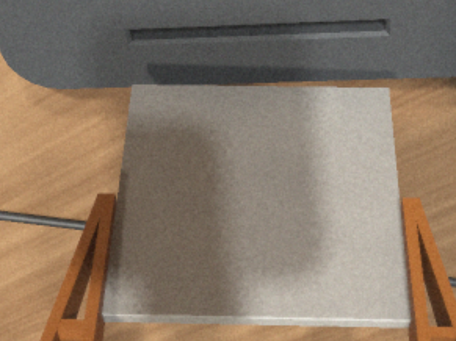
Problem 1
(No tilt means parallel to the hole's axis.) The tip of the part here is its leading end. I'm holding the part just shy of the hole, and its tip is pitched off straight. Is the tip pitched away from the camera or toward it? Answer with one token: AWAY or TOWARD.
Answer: TOWARD

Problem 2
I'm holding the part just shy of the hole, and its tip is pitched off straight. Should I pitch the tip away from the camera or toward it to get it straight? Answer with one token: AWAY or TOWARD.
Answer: AWAY

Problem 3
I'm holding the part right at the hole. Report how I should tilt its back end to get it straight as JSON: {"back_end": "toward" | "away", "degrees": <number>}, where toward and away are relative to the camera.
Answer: {"back_end": "toward", "degrees": 2}

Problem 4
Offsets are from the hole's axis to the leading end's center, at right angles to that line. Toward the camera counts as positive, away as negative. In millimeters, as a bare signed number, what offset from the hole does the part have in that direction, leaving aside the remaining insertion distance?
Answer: -6.2

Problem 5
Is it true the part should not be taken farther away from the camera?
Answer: Yes

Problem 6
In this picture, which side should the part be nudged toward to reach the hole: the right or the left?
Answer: It should be nudged toward the left.

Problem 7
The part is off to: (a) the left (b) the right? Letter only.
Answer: b

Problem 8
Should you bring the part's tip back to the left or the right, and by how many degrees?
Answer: The right, 3°

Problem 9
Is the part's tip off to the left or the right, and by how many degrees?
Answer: The left, 3°

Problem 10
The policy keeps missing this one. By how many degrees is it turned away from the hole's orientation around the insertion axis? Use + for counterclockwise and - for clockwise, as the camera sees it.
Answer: -6°

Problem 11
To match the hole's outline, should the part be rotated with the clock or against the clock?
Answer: against
